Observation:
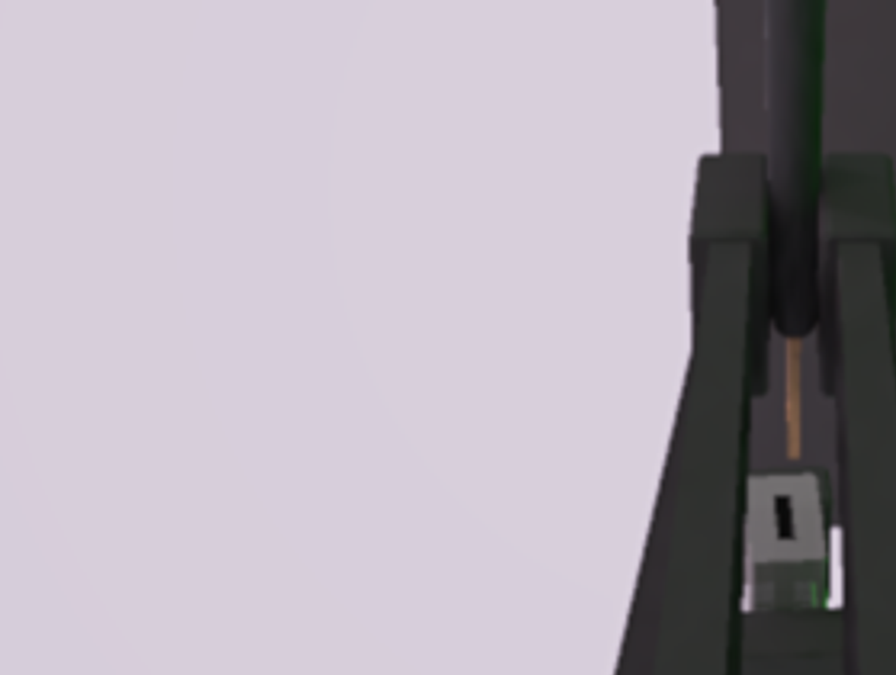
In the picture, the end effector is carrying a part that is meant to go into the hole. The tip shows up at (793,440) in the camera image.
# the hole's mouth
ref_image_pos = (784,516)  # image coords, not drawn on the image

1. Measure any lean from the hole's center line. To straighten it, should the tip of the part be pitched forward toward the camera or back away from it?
The tip should be pitched back away from the camera.
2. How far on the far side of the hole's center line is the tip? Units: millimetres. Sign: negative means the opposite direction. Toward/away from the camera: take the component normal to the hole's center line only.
-0.8
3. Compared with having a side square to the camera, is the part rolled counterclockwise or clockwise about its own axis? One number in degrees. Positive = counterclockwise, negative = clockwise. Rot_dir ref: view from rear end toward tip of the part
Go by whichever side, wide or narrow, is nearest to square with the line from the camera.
2
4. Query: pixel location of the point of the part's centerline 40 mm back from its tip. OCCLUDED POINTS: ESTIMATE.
(794,94)
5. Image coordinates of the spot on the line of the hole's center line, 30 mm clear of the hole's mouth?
(785,293)
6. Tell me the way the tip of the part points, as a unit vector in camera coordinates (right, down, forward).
[0.01, 0.88, 0.48]
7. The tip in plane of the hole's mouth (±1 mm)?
No
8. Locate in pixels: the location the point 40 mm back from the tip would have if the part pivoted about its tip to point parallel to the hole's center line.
(796,105)
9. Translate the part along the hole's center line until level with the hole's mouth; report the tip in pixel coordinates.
(792,522)
